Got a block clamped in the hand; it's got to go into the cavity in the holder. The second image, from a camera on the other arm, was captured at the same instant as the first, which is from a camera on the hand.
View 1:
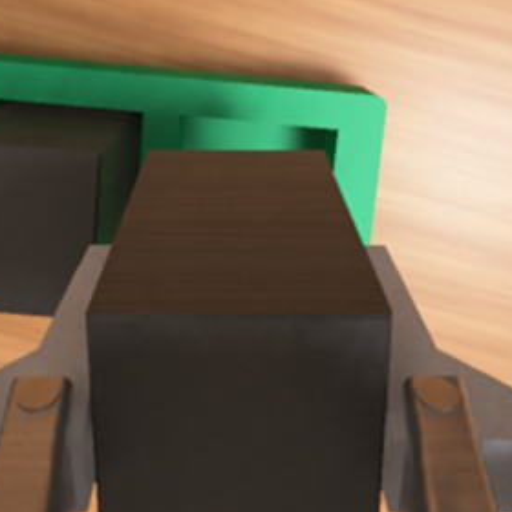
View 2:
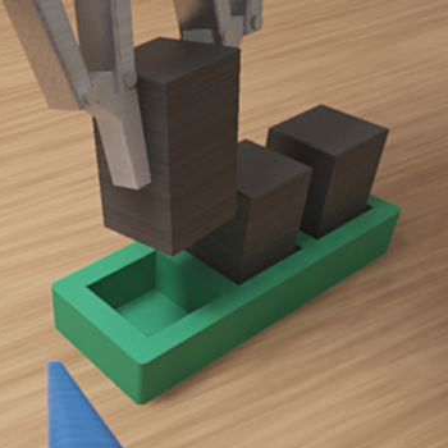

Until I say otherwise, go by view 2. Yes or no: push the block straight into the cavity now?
No. Swing the block's back end 5 deg to the right and 4 deg toward the viewer, pivoting on its leading end. Roll it 5 deg clockwise, as seen from its back end. Move the block 0.45 cm to the left. Then push it straight in.
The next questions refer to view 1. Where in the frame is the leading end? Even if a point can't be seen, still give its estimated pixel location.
(236, 229)
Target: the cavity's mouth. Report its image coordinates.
(251, 199)
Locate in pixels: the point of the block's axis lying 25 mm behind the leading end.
(237, 294)
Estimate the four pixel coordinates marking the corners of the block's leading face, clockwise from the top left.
(152, 152), (319, 151), (315, 302), (156, 303)
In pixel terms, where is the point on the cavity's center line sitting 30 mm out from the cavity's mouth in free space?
(254, 240)
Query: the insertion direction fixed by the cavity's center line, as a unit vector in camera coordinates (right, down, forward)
[0.00, -0.14, 0.99]
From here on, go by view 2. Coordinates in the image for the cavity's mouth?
(152, 290)
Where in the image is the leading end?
(168, 222)
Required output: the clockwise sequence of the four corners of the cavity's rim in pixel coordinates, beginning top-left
(85, 286), (156, 249), (223, 294), (148, 338)
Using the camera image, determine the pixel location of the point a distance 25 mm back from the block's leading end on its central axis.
(166, 159)
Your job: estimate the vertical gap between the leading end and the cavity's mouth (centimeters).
3.18 cm
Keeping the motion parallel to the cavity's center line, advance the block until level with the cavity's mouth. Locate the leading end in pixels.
(164, 289)
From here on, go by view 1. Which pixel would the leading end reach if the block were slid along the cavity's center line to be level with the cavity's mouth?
(236, 188)
